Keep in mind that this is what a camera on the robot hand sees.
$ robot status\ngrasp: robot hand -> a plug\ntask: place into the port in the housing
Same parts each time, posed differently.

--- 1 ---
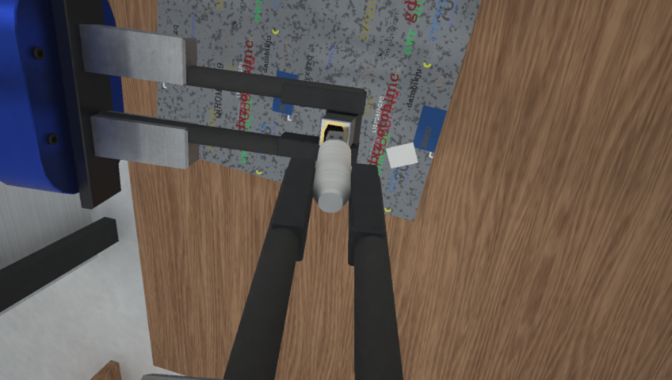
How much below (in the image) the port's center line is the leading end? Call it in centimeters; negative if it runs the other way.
0.06
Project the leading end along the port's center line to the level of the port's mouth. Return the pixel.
(339, 136)

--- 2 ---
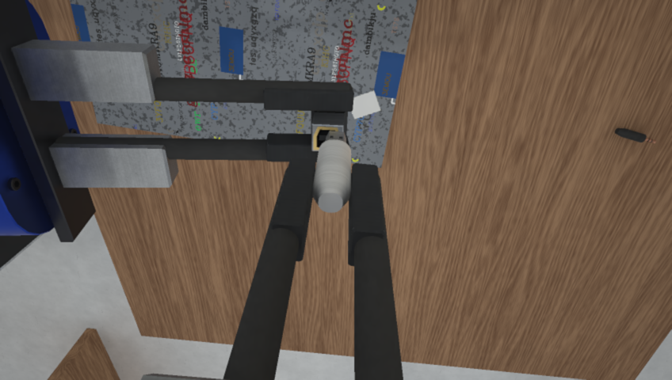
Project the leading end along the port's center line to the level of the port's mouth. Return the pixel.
(336, 139)
